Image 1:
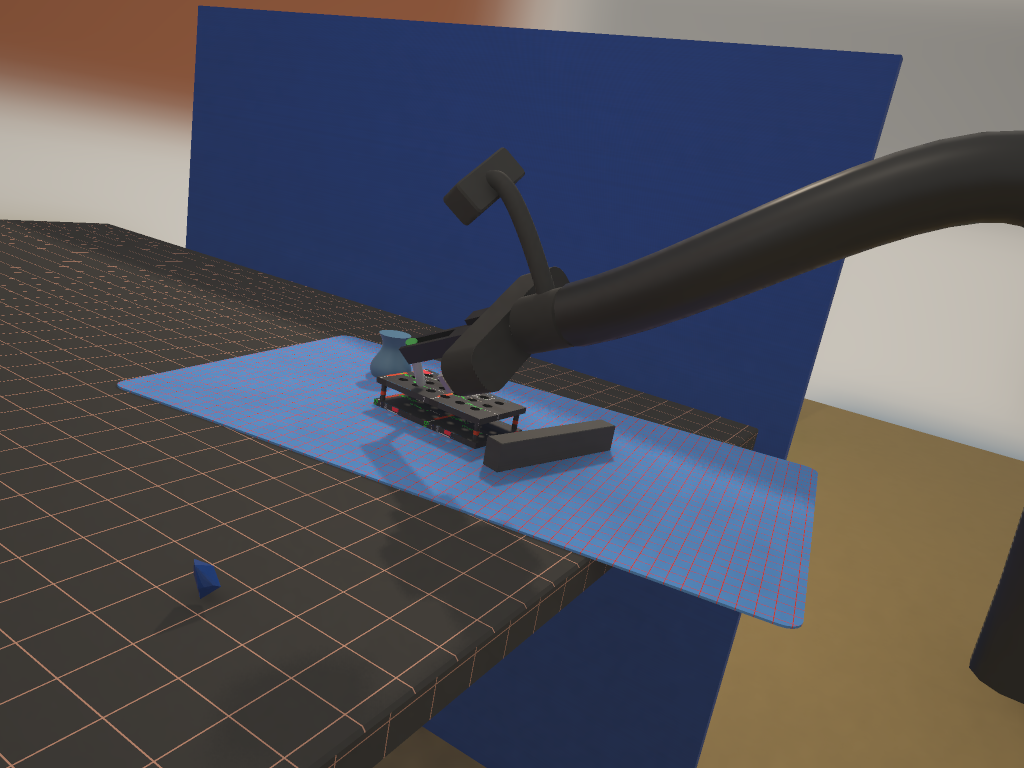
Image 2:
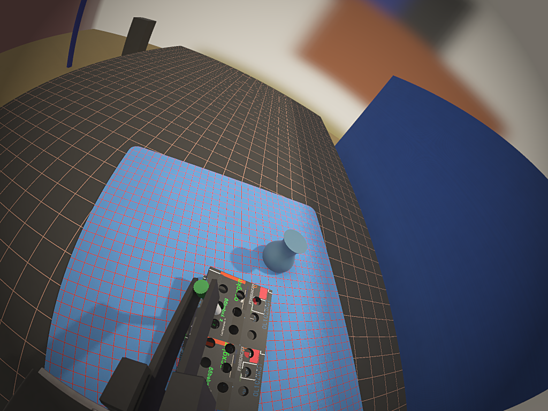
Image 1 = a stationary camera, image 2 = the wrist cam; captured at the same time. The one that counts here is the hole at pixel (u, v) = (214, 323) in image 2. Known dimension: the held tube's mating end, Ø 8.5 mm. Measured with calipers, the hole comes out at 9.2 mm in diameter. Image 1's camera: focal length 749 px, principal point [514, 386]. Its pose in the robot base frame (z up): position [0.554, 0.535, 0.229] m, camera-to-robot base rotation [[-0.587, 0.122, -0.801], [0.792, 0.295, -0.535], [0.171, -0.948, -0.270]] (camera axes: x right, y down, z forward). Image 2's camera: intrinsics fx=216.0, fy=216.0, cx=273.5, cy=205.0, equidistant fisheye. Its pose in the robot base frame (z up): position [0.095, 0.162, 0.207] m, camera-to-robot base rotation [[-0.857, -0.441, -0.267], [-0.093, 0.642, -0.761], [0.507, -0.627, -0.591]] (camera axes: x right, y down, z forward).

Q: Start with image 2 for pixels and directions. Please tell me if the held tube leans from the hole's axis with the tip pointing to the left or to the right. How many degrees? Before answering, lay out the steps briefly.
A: Tip at [216, 310]
30 mm back along its center line: [208, 297]
If it were straight, that would be at [228, 300]
The difference has a component of 19.7 px to the left
At about 1.33 px/mm, that's 19.7 / 1.33 = 14.8 mm
Its tail end leans asin(14.8 / 30) = 30° that way, so its tip points to the right
Answer: 30 degrees right

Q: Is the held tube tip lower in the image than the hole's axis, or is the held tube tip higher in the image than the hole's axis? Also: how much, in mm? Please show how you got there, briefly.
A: Tip at [216, 310], hole at [214, 323]
Gap along the axis ≈ 3.5 mm
Pushed straight in, it lands at [215, 311]
Its miss has a component of 12.1 px toward the top of the picture
Scale that way ≈ 1.08 px/mm
Offset = 12.1 / 1.08 = 11.2 mm
Answer: 11.2 mm higher
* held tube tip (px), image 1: [421, 383]
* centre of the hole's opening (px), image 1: [430, 390]
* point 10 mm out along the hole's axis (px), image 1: [432, 380]
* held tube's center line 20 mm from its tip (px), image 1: [417, 367]
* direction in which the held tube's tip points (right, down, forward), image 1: [0.09, 0.75, 0.66]
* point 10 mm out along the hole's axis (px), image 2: [218, 321]
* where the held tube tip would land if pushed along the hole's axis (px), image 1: [420, 387]
